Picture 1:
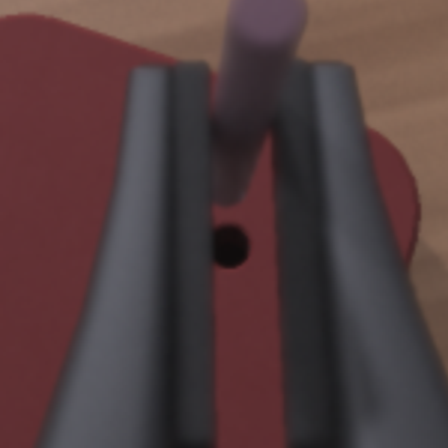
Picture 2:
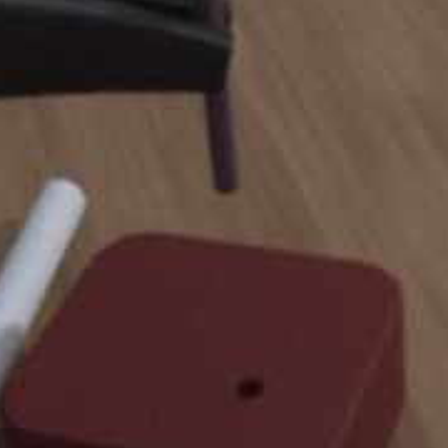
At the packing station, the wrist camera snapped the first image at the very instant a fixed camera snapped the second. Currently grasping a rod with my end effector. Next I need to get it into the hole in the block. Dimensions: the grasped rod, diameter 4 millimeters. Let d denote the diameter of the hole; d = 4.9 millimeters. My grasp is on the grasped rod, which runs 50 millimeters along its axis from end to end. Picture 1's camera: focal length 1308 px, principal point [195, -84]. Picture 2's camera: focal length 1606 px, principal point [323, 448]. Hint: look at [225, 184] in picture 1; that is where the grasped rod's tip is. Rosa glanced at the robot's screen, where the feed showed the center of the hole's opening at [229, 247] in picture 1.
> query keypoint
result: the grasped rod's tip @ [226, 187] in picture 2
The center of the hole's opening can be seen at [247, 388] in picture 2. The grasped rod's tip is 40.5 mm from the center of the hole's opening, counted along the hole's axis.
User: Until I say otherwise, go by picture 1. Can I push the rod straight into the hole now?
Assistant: No. Tilt the rod's top 3° left, pivoting on its tip. Then slide it straight in.
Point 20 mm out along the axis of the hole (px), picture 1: [229, 219]
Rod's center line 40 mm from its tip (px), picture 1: [256, 60]
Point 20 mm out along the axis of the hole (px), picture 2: [238, 295]
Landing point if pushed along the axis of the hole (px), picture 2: [247, 387]
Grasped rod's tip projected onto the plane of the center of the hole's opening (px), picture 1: [225, 248]
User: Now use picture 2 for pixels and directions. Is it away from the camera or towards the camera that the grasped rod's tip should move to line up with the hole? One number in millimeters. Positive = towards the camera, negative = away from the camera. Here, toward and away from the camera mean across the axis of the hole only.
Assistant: 0.4
